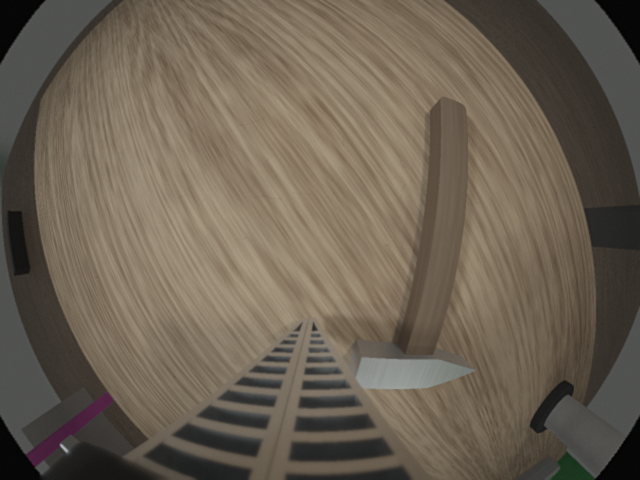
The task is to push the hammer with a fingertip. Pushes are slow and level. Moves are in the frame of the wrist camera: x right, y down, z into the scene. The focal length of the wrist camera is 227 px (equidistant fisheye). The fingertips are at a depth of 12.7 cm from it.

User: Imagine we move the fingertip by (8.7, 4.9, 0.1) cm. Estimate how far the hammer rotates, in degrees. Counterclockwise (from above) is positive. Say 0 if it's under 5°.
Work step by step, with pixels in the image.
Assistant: The push goes from (309, 327) to (431, 380).
In the image, it goes mostly right.
The center of mass is at (411, 351).
The push's line passes below the center of mass.
Pushing right, below the center of mass, turns it counterclockwise.
Answer: 47
